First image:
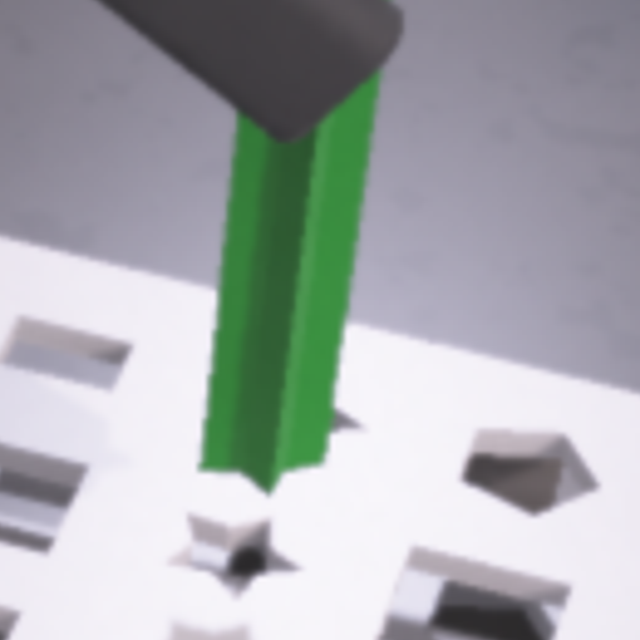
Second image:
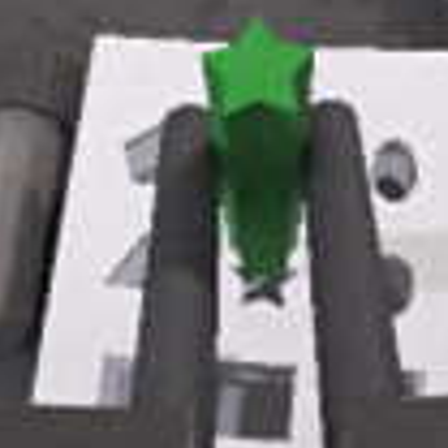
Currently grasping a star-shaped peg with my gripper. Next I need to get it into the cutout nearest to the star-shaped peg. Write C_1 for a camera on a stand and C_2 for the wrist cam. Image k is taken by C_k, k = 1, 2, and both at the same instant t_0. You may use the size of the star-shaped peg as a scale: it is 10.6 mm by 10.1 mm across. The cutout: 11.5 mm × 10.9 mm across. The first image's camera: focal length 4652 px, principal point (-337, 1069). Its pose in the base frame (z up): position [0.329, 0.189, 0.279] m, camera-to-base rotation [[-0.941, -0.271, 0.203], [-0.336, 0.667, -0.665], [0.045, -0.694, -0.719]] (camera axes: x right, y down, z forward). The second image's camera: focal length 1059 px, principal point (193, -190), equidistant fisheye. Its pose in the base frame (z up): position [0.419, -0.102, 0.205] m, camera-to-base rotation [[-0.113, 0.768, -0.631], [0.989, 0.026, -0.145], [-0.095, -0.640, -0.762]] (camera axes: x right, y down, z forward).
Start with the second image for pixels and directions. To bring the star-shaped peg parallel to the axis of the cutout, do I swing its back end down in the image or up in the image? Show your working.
Leading end at (264, 257)
50 mm back along its center line: (261, 152)
If it were straight, that would be at (247, 138)
The difference has a component of 14.8 px down in the image
At about 8.23 px/mm, that's 14.8 / 8.23 = 1.8 mm
Its back end leans asin(1.8 / 50) = 2° that way, so its leading end points up in the image
Final answer: Up
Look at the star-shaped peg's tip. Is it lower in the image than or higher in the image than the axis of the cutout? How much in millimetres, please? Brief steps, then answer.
Leading end at (264, 257), cutout at (264, 279)
Gap along the axis ≈ 10.6 mm
Pushed straight in, it lands at (266, 275)
Its miss has a component of 4.4 px up in the image
Scale that way ≈ 5.78 px/mm
Offset = 4.4 / 5.78 = 0.8 mm
Final answer: 0.8 mm higher
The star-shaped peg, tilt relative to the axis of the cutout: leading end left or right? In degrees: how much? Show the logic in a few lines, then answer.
Leading end at (264, 257)
50 mm back along its center line: (261, 152)
If it were straight, that would be at (247, 138)
The difference has a component of 12.7 px right
At about 9.01 px/mm, that's 12.7 / 9.01 = 1.4 mm
Its back end leans asin(1.4 / 50) = 2° that way, so its leading end points left
Final answer: 2° left
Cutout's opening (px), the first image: (232, 551)
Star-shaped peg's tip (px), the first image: (258, 455)
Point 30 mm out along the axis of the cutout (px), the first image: (283, 255)
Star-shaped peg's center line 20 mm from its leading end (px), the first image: (283, 256)
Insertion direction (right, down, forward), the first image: [-0.04, 0.69, 0.72]
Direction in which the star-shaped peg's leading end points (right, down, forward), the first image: [0.00, 0.68, 0.73]
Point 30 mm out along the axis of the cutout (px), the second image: (256, 225)
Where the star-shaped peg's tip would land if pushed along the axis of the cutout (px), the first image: (240, 556)
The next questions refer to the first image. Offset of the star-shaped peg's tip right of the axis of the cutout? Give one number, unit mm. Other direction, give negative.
0.7
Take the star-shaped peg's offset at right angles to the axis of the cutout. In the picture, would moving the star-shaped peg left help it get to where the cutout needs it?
Yes
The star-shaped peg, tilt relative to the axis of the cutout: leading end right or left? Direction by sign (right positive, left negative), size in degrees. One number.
2
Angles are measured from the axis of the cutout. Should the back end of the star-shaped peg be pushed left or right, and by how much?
Right, 2°
